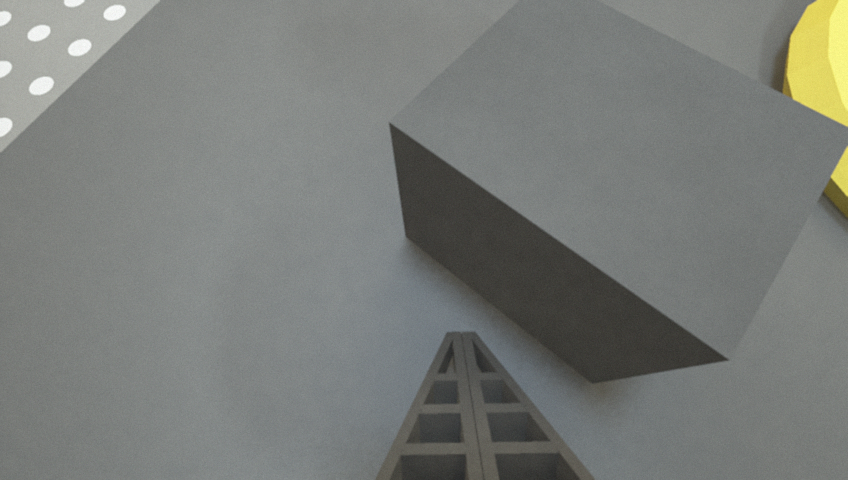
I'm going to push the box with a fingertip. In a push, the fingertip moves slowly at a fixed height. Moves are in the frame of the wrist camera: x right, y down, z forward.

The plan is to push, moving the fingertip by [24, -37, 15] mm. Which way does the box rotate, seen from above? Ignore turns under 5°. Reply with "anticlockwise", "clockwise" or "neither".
clockwise
